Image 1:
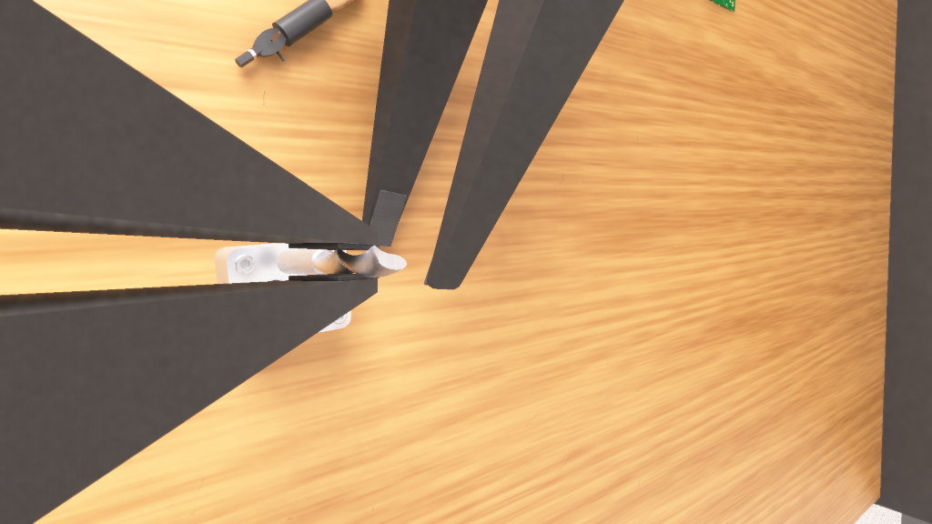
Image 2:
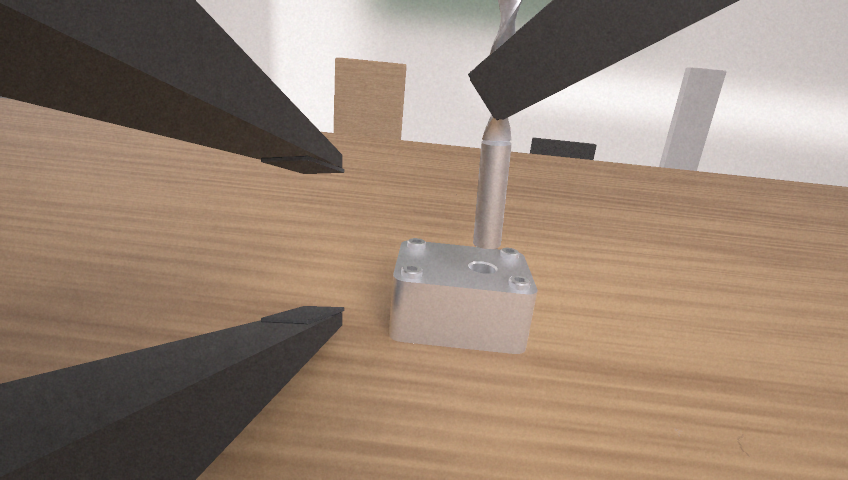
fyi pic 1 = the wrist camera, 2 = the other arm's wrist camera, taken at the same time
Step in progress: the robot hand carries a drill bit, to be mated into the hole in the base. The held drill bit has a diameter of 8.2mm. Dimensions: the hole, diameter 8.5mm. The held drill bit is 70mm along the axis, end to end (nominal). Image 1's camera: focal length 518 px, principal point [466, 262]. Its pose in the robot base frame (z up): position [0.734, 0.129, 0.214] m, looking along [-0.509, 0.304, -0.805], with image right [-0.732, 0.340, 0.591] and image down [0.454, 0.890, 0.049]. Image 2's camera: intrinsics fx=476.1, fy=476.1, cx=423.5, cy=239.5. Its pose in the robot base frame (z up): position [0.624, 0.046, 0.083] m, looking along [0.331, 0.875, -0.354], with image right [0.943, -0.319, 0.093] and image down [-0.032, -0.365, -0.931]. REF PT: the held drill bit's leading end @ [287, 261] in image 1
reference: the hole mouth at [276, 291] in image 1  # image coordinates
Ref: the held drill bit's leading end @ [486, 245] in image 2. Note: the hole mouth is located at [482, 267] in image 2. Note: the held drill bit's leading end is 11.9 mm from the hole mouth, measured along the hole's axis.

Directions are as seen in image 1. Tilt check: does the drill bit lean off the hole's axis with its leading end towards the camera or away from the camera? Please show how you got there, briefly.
If it were straight, the drill bit would be seen about 17° from end-on
It's seen about 20° from end-on
Its back end leans 20 - 17 = 3° away from the camera, so its leading end points towards the camera
=> towards
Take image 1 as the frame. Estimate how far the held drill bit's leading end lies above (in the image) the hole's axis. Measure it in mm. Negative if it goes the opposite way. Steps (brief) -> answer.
Leading end at [287, 261], hole at [276, 291]
Gap along the axis ≈ 11.9 mm
Pushed straight in, it lands at [277, 260]
Its miss has a component of 30.7 px up in the image
Scale that way ≈ 2.76 px/mm
Offset = 30.7 / 2.76 = 11.1 mm
=> +11.1
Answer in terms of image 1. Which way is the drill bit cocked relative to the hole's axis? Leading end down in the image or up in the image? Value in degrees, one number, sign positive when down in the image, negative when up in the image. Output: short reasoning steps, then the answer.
Leading end at [287, 261]
50 mm back along its center line: [354, 261]
If it were straight, that would be at [345, 270]
The difference has a component of 11.2 px up in the image
At about 3.71 px/mm, that's 11.2 / 3.71 = 3.0 mm
Its back end leans asin(3.0 / 50) = 3° that way, so its leading end points down in the image
=> +3
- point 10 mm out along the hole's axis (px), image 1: [284, 294]
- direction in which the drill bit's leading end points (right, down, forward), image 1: [-0.63, 0.00, 0.77]
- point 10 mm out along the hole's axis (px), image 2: [487, 238]
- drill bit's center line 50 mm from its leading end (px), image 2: [503, 66]
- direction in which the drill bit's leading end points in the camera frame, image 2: [-0.04, 0.92, 0.39]
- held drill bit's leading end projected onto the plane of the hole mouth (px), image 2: [481, 281]
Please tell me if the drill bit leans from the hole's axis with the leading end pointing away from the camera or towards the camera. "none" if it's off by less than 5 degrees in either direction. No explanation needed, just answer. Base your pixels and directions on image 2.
none
